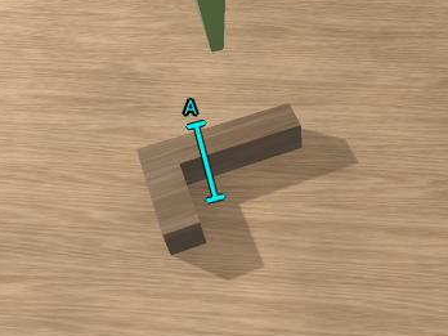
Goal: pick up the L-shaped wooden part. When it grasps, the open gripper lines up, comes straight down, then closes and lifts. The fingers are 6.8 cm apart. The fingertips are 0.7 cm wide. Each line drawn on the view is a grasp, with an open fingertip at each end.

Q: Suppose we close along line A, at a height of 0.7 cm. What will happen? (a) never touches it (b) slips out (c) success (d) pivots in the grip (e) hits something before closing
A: c
